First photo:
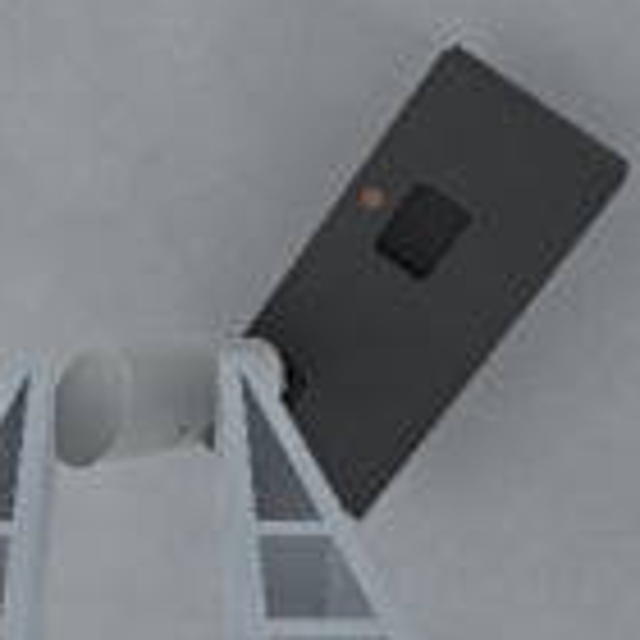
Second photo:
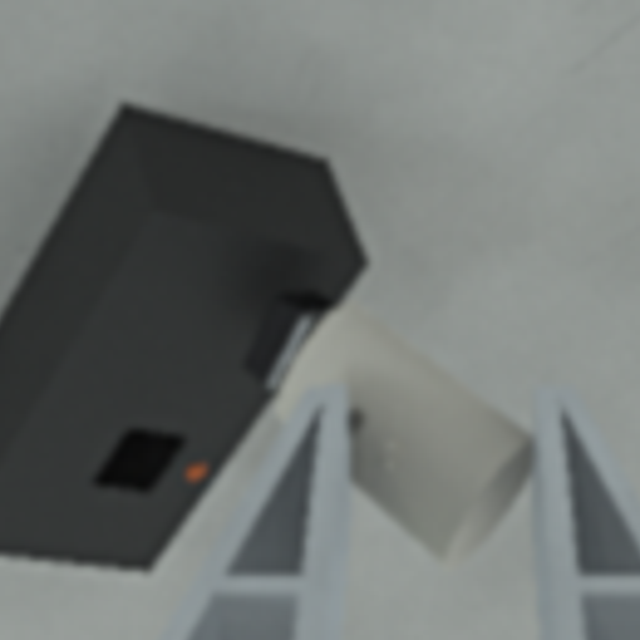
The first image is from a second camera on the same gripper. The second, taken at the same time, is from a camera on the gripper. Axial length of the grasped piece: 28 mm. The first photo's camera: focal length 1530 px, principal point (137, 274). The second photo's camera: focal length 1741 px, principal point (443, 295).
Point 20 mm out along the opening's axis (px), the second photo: (179, 622)
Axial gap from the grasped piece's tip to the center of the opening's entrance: 2.6 mm
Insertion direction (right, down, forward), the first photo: [0.31, -0.19, 0.93]
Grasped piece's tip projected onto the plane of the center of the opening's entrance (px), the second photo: (271, 308)
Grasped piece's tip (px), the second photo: (278, 327)
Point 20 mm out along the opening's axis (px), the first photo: (393, 266)
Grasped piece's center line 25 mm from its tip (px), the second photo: (471, 488)
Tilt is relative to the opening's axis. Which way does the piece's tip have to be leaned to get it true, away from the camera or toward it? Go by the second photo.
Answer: Away
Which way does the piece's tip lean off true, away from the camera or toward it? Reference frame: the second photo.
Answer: Toward
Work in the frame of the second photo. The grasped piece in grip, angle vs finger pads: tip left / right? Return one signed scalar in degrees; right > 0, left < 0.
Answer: -47
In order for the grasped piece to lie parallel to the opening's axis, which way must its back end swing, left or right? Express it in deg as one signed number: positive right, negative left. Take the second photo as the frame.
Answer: -29
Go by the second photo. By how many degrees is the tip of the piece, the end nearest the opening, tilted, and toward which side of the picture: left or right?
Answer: 29° to the left
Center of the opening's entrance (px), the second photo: (139, 461)
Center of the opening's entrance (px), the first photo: (421, 232)
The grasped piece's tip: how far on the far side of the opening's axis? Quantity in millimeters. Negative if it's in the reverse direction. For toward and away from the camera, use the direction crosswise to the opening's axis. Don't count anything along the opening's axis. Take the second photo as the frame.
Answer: -16.9
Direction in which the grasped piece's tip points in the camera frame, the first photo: [0.73, -0.01, 0.68]
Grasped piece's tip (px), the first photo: (274, 388)
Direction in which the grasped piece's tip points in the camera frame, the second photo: [-0.73, -0.57, 0.37]
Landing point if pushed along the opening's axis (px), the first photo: (280, 382)
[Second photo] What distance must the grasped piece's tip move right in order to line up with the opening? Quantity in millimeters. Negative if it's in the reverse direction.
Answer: -16.7
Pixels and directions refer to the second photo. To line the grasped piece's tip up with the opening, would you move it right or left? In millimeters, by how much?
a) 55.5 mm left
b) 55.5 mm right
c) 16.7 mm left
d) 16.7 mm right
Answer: c
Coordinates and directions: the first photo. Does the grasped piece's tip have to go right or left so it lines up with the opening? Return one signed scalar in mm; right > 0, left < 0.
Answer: 15.2
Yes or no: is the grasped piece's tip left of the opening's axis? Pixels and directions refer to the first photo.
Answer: Yes
